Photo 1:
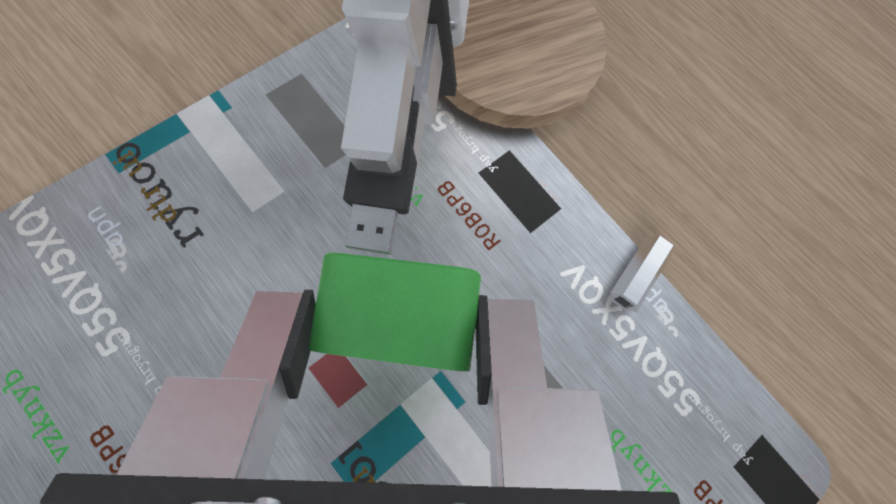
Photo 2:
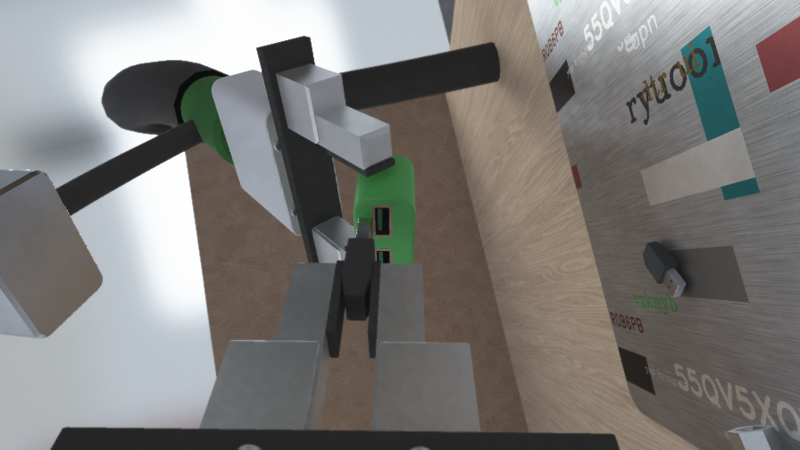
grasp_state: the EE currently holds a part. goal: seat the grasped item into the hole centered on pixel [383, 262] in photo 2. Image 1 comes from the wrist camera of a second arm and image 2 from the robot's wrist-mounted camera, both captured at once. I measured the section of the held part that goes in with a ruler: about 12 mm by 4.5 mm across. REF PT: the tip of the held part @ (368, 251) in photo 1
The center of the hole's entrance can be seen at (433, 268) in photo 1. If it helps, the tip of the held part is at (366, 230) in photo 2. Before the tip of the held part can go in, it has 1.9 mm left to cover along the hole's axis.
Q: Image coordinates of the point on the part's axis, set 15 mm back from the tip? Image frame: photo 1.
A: (377, 197)
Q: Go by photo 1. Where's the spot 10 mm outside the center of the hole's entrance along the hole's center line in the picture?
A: (438, 233)
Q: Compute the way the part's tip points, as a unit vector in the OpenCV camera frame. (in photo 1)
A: [-0.16, 0.98, -0.12]
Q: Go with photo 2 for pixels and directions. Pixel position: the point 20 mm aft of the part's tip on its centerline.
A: (360, 274)
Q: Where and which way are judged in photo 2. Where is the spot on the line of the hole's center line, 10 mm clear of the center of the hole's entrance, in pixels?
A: (382, 282)
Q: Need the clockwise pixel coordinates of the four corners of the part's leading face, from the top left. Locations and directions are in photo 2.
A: (358, 216), (372, 217), (373, 242), (360, 242)
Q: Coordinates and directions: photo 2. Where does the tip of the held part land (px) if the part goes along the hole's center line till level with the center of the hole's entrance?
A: (366, 226)
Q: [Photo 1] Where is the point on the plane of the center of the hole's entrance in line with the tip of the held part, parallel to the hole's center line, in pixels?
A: (367, 257)
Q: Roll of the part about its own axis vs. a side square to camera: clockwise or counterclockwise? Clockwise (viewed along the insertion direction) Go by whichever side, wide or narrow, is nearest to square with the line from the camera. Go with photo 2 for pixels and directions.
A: Counterclockwise
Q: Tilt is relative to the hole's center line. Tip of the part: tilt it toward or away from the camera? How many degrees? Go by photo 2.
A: Away, 2°
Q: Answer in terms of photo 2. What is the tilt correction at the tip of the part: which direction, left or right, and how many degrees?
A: Left, 2°
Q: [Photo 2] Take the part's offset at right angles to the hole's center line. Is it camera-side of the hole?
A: Yes.
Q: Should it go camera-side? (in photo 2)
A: No.
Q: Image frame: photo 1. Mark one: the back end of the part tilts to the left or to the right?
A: right
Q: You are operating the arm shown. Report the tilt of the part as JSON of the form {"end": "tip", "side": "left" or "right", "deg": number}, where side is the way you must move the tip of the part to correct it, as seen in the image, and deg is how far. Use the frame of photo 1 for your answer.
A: {"end": "tip", "side": "right", "deg": 2}
